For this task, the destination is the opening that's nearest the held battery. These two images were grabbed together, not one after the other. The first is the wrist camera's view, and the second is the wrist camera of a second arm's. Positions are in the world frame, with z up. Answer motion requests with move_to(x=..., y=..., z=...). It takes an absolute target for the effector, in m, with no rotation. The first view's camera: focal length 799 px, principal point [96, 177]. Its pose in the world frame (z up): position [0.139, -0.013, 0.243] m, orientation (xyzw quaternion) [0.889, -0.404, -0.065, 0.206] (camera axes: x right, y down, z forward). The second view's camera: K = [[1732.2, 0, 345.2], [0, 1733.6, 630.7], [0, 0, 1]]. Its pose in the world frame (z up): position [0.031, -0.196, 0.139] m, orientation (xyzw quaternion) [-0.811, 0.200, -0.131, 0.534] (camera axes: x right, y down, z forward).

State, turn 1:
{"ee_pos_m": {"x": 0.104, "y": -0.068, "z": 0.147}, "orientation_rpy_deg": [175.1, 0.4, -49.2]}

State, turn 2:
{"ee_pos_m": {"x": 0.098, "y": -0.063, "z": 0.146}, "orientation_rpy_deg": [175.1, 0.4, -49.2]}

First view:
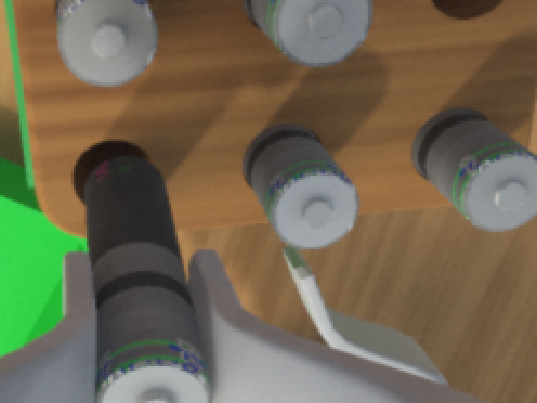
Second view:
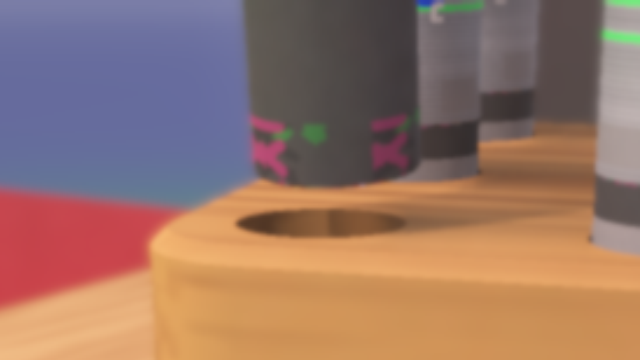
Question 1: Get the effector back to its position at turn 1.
move_to(x=0.104, y=-0.068, z=0.147)

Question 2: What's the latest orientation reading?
[175.1, 0.4, -49.2]

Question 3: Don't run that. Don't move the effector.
move_to(x=0.098, y=-0.063, z=0.146)
